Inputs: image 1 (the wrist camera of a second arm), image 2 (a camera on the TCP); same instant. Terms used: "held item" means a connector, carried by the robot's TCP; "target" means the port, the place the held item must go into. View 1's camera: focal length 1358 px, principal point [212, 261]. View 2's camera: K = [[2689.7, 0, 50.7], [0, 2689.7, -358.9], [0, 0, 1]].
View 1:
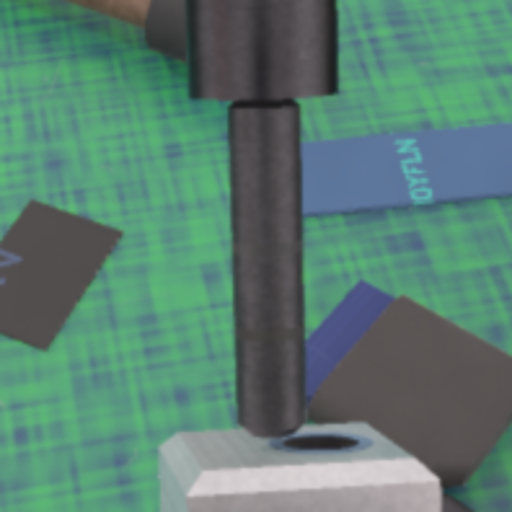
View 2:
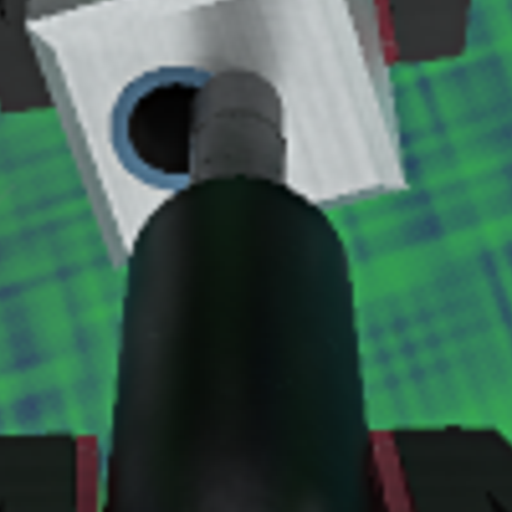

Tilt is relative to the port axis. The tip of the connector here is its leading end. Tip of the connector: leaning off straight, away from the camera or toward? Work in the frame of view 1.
Away
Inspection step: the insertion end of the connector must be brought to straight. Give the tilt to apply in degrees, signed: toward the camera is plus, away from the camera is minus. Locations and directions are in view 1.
6°
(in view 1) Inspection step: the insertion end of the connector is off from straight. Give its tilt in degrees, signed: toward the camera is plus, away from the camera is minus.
-6°
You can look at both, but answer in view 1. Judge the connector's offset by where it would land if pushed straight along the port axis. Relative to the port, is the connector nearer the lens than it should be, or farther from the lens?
Nearer
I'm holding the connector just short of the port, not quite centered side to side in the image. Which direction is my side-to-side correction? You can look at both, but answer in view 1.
Rightward.
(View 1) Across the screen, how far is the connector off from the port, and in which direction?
4.4 mm to the left
